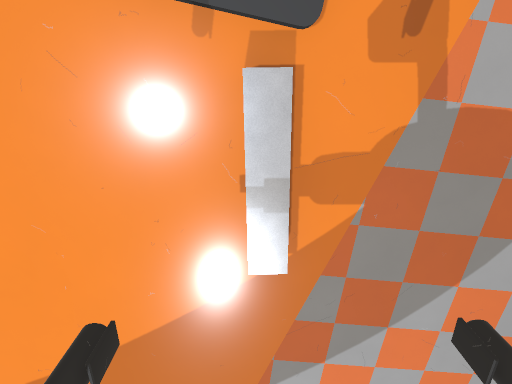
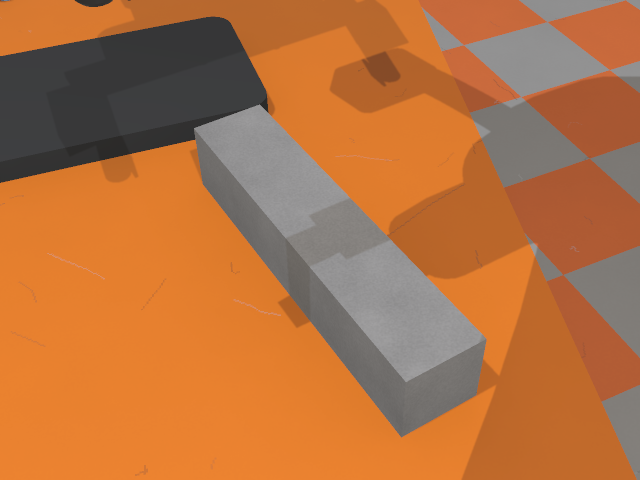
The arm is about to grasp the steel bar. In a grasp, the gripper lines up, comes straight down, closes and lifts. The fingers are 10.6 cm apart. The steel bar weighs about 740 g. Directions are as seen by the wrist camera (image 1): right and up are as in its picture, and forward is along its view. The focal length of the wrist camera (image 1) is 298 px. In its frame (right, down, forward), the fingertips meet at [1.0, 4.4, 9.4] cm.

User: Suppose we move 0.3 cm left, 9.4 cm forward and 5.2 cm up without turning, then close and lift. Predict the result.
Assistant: It's held firmly, and lifts cleanly.

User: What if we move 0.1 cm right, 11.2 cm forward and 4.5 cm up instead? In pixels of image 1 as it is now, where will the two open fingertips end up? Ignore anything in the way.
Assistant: [194, 190] and [347, 189]

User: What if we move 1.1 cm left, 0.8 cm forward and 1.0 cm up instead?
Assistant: [96, 291] and [405, 288]
